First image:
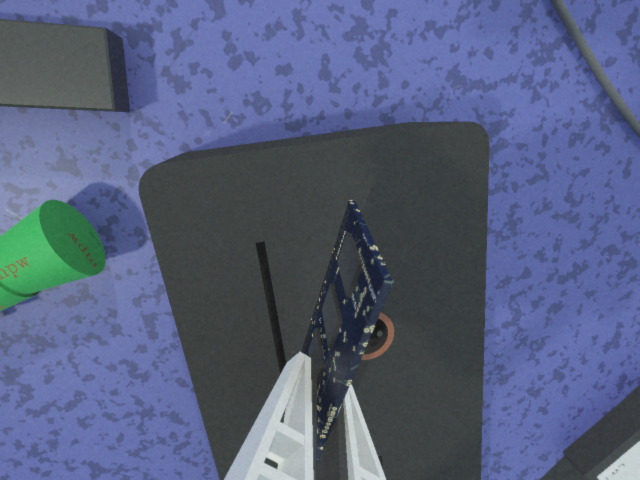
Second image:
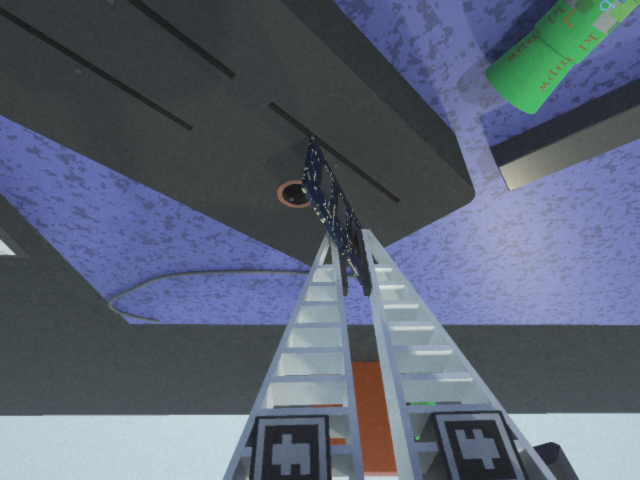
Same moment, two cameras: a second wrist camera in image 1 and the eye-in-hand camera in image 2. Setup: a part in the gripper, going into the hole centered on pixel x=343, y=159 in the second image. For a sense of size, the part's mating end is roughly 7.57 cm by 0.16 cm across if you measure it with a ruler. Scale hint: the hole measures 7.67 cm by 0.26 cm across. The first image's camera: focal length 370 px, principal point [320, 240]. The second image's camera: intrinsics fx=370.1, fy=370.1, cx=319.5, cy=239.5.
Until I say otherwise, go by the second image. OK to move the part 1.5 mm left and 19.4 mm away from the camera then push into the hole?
Not yet. That move goes the wrong way. Swing the part's back end 3° right and 12° away from the camera, pivoting on its leading end. Turn it 20° counterclockwise, as seen from its back end. Shift the part 1.5 mm left and 19.4 mm toward the camera. Then guide it straight in.
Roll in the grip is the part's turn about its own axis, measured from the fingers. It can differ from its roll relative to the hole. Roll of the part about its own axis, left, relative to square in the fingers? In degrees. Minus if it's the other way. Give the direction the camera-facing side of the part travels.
27
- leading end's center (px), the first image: [313, 319]
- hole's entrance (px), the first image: [280, 353]
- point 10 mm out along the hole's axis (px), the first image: [282, 373]
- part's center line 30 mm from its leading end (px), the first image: [325, 412]
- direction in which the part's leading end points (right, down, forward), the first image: [-0.10, -0.48, 0.87]
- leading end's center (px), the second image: [350, 207]
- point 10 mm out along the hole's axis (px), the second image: [344, 176]
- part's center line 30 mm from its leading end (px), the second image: [349, 256]
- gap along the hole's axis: 10.0 mm
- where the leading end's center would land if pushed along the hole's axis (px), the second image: [348, 191]
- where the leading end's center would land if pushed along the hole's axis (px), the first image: [308, 303]
